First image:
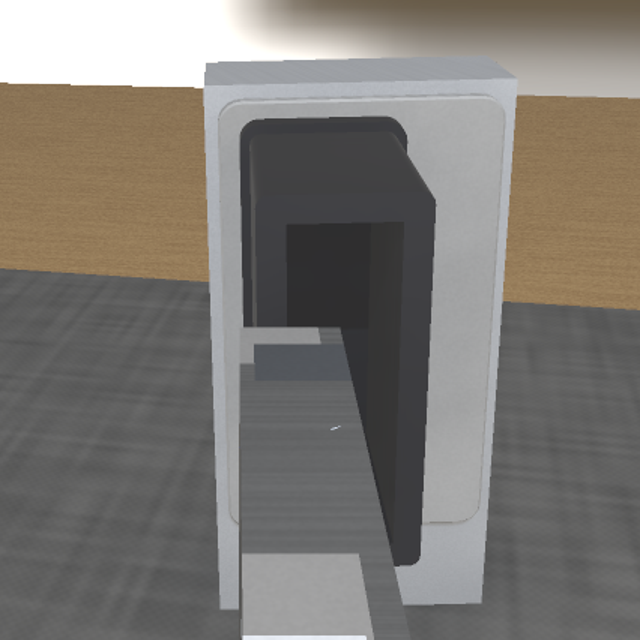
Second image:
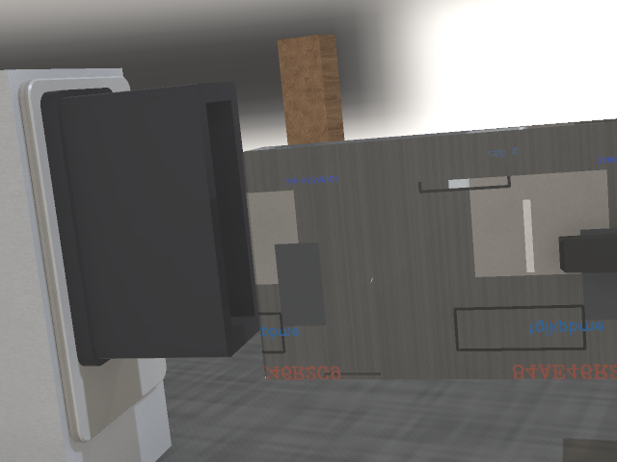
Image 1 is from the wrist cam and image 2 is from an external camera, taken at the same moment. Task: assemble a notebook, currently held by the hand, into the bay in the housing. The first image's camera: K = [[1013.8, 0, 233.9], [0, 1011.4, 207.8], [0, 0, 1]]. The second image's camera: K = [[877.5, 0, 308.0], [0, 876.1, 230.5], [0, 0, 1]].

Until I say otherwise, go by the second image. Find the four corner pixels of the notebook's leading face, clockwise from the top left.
(241, 153), (259, 148), (281, 360), (264, 377)
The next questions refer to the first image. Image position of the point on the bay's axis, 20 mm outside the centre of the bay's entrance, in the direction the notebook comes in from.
(356, 456)
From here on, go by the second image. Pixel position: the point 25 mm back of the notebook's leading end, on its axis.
(354, 257)
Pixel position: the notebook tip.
(262, 261)
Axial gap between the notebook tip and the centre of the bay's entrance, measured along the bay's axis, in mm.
11.1 mm
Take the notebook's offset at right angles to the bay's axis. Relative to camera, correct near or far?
Far
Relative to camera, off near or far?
Near
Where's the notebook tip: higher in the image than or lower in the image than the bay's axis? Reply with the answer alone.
Lower
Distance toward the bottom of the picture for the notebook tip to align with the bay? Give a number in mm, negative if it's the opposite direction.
-12.8
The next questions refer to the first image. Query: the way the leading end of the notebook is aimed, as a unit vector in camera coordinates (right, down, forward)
[0.00, -0.32, 0.95]
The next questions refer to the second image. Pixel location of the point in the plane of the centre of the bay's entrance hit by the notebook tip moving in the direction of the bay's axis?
(223, 263)
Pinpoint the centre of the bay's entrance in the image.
(231, 215)
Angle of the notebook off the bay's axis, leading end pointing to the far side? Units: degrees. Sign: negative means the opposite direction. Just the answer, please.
0
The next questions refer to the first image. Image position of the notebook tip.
(286, 486)
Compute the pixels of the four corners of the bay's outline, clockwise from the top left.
(286, 224), (404, 221), (393, 543), (288, 545)
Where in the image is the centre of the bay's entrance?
(342, 393)
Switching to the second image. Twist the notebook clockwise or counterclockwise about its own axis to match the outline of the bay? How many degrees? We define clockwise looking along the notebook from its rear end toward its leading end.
Counterclockwise, 1 degree
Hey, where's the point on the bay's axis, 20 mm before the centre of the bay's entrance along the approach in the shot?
(301, 211)
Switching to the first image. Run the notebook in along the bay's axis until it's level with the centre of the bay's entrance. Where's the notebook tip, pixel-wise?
(282, 450)
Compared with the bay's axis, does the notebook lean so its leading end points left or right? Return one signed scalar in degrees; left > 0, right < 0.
0
